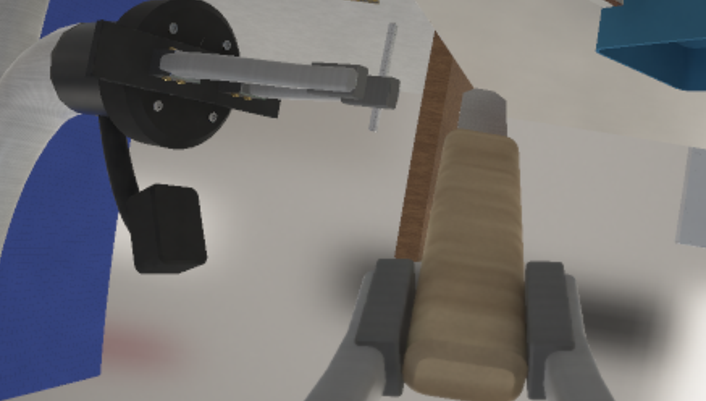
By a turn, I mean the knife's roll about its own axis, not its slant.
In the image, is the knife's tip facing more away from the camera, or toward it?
Away
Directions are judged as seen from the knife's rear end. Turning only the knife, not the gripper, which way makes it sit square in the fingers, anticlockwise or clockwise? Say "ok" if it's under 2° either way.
Anticlockwise
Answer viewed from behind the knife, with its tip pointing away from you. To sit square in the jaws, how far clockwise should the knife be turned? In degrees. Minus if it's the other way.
-10
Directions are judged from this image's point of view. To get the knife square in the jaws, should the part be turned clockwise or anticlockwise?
Anticlockwise
